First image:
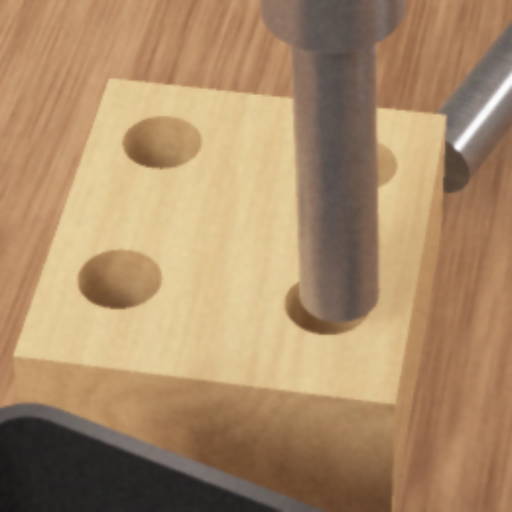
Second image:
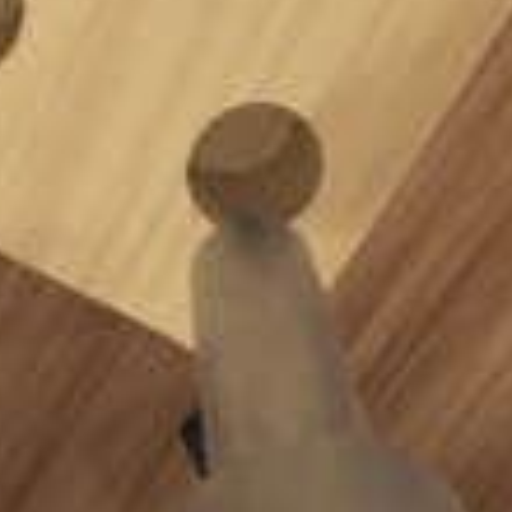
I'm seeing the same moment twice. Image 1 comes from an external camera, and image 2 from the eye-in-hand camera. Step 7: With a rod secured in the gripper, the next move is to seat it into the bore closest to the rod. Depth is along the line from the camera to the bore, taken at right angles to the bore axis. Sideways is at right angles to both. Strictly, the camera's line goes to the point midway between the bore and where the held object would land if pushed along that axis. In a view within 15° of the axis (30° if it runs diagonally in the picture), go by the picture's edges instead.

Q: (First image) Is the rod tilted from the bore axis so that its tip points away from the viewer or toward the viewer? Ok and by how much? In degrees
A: 1° away
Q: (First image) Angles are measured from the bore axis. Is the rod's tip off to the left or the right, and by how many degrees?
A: The right, 2°
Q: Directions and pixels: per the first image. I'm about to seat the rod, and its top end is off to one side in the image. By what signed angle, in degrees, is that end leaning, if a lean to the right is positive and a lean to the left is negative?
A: -2°
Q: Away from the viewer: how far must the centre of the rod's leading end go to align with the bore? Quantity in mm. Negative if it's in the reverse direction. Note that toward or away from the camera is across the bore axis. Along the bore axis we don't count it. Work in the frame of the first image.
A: 7.6
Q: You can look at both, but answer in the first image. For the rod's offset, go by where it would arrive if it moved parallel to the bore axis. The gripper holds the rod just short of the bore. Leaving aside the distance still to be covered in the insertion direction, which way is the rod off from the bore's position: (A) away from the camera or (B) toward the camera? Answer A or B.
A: B
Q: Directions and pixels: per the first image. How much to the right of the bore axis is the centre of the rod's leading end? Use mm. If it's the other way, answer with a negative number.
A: 1.9
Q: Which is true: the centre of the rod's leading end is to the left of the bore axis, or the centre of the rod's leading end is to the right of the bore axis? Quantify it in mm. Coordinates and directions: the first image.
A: 1.9 mm right
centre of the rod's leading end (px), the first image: (339, 293)
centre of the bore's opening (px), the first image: (327, 304)
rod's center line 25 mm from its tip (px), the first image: (336, 173)
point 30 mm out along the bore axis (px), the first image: (329, 162)
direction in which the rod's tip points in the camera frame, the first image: [0.04, 0.84, 0.55]
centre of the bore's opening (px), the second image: (254, 170)
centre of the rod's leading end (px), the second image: (252, 277)
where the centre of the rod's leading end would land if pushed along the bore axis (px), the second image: (242, 244)
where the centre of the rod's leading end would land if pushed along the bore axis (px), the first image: (338, 338)
